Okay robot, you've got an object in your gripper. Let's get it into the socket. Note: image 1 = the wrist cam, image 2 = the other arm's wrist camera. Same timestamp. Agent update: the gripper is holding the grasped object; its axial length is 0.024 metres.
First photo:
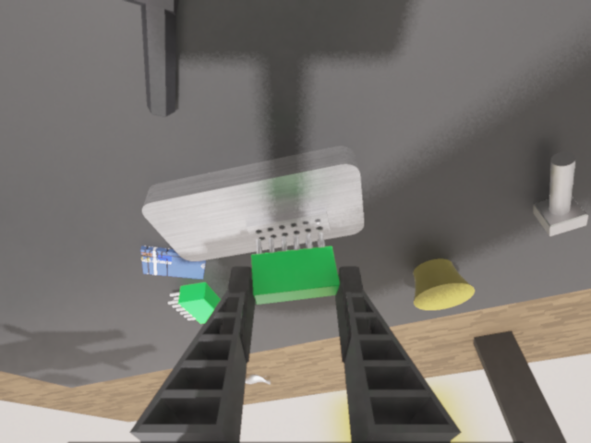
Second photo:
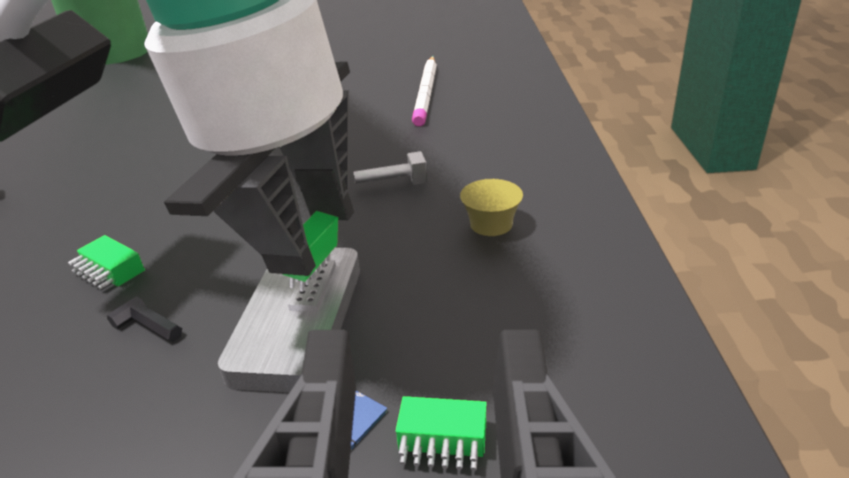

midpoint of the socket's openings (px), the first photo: [289, 230]
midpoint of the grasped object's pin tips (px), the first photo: [289, 239]
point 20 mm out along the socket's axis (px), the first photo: [291, 271]
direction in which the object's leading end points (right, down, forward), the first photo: [-0.13, -0.85, 0.51]
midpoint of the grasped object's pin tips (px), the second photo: [310, 273]
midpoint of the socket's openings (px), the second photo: [312, 281]
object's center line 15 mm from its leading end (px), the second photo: [310, 246]
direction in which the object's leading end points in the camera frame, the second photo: [-0.11, 0.82, 0.56]
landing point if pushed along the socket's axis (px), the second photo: [312, 281]
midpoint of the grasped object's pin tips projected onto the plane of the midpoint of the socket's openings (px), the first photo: [289, 230]
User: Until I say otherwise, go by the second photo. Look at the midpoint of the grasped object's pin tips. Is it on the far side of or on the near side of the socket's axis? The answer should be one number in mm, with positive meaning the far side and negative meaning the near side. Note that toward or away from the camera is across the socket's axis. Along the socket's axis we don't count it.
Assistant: -0.1
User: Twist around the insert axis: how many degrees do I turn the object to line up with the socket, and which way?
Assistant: 12°, counterclockwise
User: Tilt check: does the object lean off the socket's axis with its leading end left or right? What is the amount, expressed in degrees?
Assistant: left, 10°
